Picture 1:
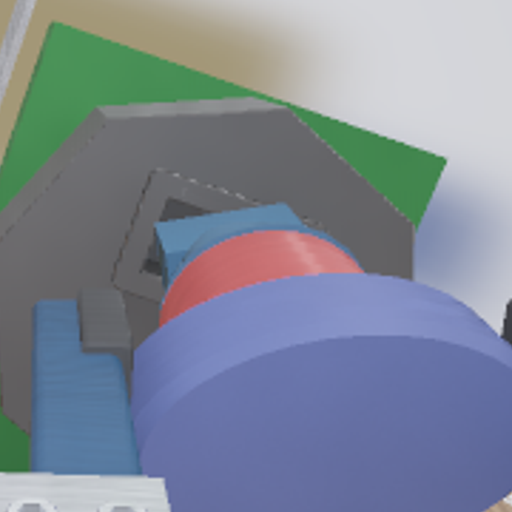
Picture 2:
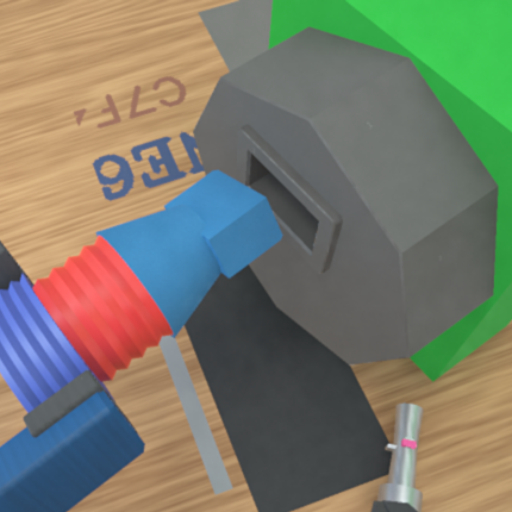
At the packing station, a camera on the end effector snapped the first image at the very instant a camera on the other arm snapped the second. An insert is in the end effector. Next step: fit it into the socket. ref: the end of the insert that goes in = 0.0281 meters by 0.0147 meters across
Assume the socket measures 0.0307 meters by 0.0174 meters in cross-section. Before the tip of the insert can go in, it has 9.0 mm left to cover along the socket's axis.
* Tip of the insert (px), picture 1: [221, 243]
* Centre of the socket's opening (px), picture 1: [219, 258]
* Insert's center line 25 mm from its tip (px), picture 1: [246, 286]
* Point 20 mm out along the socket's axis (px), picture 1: [240, 281]
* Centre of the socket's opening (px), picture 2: [279, 203]
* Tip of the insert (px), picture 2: [249, 201]
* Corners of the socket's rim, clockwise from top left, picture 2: [249, 152], [317, 221], [309, 253], [246, 187]
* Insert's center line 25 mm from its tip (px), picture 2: [181, 251]
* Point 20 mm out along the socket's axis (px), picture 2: [226, 237]
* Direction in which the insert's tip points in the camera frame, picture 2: [0.80, -0.59, 0.13]
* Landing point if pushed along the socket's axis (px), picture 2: [273, 186]
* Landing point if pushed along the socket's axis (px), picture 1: [213, 234]

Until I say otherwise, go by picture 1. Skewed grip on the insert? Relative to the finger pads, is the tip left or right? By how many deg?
0.0°

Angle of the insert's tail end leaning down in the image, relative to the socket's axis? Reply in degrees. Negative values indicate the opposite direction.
6.6

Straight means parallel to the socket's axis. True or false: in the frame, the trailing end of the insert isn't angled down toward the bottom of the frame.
False

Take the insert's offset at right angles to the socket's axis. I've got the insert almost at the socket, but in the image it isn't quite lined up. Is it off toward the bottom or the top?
top

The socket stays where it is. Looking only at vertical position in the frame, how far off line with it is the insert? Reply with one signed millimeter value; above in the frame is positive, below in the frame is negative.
+5.6 mm

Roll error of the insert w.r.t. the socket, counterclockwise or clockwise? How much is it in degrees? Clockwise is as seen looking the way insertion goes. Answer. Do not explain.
29.0° counterclockwise

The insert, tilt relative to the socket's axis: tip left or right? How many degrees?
1.4° right

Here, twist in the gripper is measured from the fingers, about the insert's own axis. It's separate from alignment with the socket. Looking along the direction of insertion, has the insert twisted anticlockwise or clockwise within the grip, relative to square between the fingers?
anticlockwise

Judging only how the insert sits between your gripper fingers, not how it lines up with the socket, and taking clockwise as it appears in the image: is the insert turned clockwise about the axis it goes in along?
No
